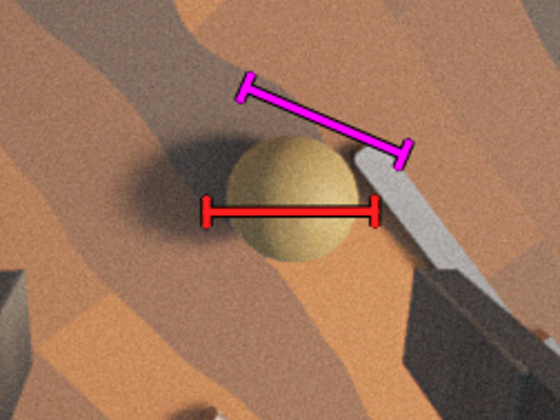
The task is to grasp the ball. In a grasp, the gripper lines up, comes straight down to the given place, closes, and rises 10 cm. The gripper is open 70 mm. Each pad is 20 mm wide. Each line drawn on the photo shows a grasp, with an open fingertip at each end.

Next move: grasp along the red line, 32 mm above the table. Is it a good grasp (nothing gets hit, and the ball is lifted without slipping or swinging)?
Yes
